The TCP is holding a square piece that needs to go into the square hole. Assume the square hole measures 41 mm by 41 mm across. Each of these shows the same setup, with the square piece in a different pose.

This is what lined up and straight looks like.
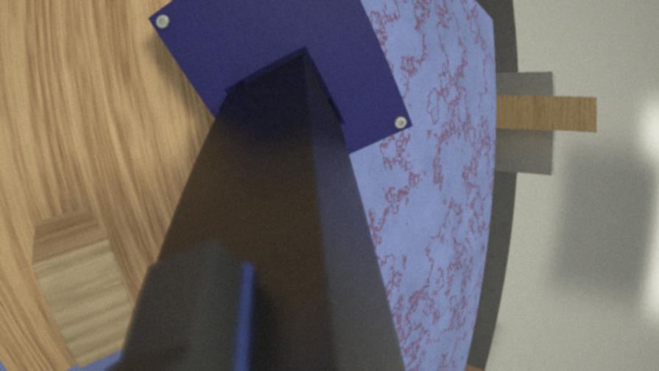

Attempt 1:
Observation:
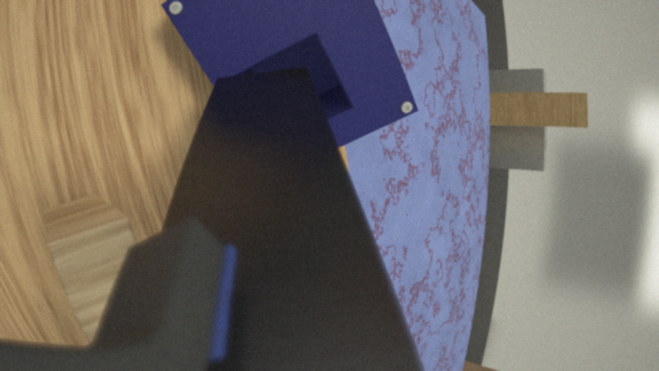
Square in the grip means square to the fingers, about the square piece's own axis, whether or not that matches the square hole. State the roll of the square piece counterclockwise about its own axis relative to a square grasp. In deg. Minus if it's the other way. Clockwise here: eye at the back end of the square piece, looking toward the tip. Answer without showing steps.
-23.3
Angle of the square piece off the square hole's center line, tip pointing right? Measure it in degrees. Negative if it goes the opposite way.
-2.6
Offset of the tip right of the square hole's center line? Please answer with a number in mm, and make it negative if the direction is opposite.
-13
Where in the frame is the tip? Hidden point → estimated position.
(266,111)
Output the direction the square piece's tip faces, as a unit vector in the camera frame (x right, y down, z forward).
[-0.17, -0.57, 0.81]

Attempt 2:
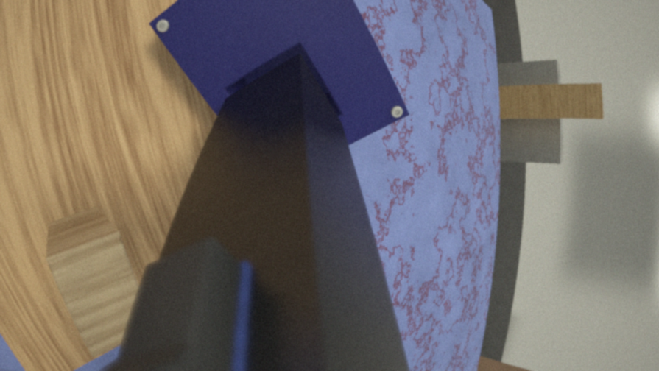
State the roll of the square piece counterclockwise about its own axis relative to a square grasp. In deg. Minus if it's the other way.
+2.9
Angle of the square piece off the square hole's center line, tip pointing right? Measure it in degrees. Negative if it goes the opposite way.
0.0
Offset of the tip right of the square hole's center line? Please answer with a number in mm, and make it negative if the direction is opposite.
+1
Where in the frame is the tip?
(284,109)
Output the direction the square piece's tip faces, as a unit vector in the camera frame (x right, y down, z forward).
[-0.09, -0.58, 0.81]

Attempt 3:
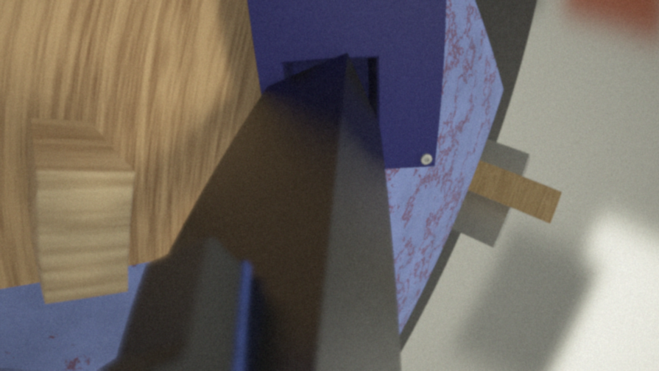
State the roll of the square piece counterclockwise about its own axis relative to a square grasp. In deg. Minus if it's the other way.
-0.9
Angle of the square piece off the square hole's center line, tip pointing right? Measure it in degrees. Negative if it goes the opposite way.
+4.6
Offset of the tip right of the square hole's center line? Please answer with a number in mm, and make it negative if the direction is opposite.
-3
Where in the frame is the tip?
(324,106)
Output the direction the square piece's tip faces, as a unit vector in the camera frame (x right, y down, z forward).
[0.07, -0.59, 0.80]

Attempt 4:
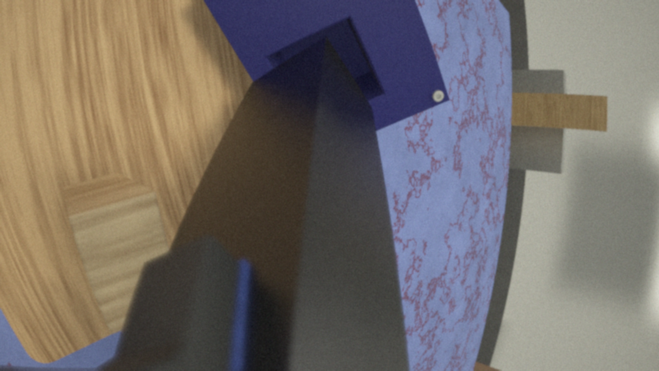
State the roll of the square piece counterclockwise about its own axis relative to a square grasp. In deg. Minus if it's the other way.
+6.5
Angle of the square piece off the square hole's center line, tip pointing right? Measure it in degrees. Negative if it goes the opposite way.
+5.3
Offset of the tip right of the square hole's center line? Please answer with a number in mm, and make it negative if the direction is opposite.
-8
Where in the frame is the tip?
(312,93)
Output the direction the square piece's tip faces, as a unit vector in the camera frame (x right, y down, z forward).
[0.02, -0.63, 0.77]

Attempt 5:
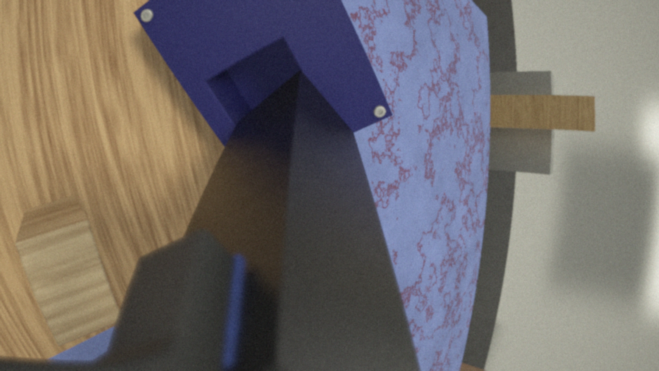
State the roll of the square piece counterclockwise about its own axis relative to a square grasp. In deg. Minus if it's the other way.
+12.4
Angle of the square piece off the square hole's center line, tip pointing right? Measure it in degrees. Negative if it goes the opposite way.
+2.8
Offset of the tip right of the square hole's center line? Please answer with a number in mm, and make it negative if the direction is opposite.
+15
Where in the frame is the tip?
(295,126)
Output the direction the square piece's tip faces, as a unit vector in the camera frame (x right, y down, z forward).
[-0.06, -0.52, 0.85]
